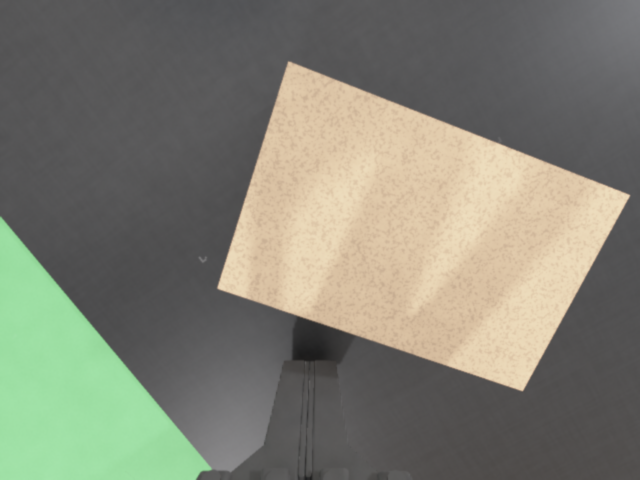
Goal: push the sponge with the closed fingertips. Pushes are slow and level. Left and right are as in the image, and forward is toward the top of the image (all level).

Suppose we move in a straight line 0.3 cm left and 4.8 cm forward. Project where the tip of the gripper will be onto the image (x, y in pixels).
(301, 246)

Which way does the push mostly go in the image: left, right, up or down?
up

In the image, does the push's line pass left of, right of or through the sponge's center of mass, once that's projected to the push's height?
Left of it

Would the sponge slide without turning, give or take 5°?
No

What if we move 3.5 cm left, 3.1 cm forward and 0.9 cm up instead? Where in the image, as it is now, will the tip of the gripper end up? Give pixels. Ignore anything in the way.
(200, 305)
